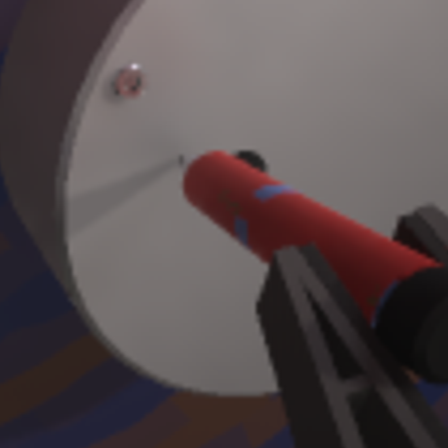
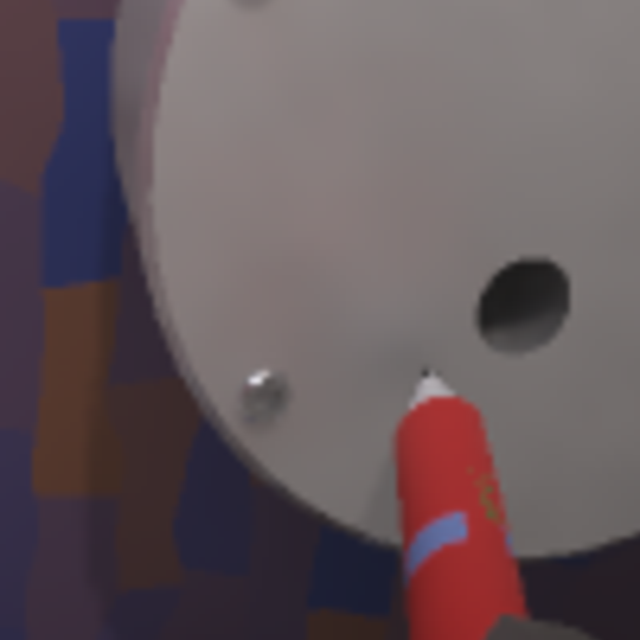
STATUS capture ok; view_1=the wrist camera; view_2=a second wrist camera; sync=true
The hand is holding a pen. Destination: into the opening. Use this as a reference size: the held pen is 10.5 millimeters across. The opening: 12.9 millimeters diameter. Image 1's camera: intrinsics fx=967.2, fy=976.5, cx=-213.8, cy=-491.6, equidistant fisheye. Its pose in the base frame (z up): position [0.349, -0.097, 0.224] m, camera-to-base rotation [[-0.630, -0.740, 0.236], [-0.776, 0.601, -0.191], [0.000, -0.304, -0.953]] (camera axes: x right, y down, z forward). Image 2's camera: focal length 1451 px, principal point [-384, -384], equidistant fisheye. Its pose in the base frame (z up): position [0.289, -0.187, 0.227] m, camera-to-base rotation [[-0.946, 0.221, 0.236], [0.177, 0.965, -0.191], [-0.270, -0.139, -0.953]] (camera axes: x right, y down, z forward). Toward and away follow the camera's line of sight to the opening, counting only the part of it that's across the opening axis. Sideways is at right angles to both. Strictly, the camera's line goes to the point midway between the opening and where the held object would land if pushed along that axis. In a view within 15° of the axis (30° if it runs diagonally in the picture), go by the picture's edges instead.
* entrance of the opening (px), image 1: [237, 181]
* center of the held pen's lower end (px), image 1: [181, 159]
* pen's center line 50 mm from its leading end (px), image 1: [276, 223]
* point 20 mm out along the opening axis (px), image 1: [285, 216]
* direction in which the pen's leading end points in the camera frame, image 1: [0.11, 0.43, 0.89]
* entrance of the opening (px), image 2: [524, 307]
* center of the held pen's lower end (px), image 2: [427, 372]
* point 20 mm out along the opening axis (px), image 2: [578, 360]
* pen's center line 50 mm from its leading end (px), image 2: [461, 575]
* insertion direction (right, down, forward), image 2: [0.27, 0.14, 0.95]
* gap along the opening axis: 0.2 mm
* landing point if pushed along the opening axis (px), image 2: [426, 371]
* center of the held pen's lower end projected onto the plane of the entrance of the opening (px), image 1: [180, 159]

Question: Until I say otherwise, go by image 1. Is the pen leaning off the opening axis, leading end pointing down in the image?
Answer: yes

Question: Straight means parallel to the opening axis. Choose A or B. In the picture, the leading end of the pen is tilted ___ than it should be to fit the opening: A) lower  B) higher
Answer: A

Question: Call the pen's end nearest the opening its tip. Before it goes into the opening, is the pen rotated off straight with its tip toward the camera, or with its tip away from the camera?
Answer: It's rotated with its tip away from the camera.

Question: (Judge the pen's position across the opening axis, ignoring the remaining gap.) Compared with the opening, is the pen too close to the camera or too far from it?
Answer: Too close

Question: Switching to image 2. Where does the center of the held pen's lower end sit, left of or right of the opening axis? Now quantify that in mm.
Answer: left, 12.3 mm

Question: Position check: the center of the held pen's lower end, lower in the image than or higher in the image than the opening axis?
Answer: lower

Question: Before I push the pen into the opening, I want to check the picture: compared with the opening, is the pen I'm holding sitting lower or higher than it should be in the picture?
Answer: lower
